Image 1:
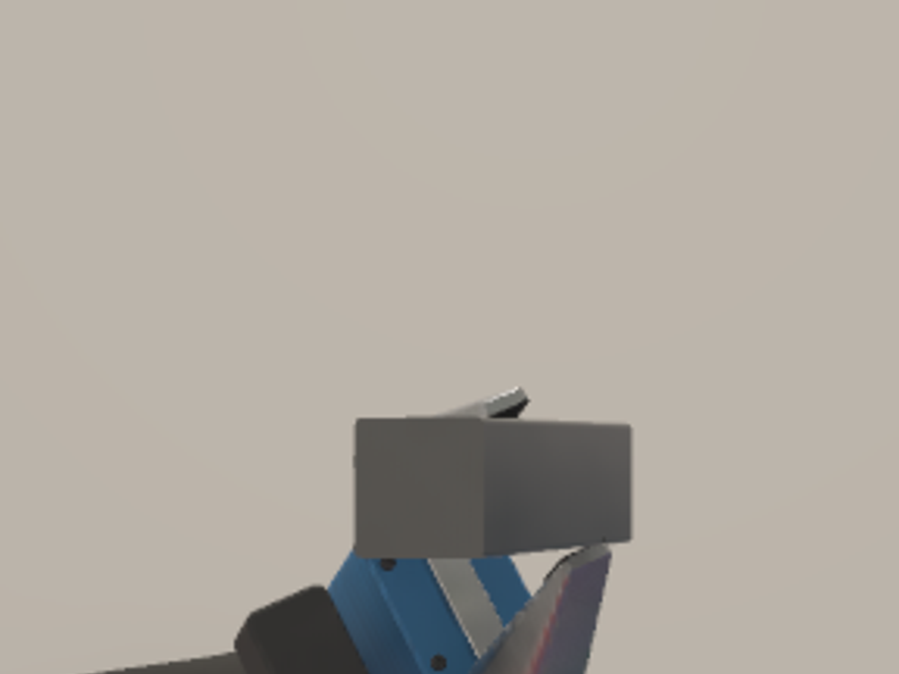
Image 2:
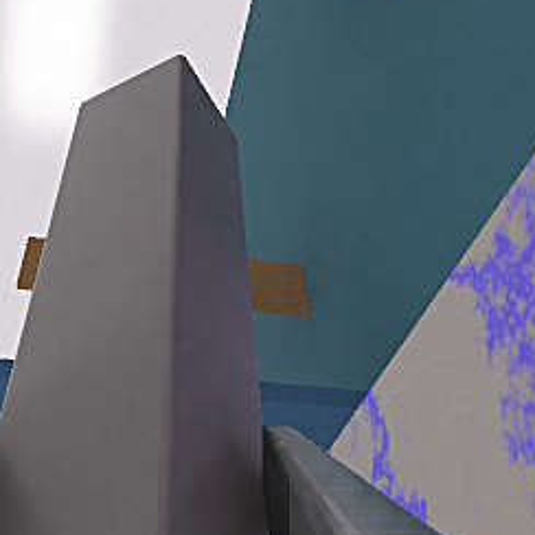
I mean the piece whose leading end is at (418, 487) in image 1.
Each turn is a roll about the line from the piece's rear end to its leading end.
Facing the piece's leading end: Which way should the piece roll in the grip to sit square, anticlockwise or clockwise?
Anticlockwise
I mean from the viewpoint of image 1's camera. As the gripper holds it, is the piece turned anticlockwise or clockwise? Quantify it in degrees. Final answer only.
31 degrees clockwise
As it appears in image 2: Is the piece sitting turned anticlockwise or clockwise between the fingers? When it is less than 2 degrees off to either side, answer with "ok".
Anticlockwise
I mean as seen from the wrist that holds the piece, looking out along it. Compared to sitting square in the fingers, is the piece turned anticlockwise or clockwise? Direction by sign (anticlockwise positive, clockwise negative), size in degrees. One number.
31
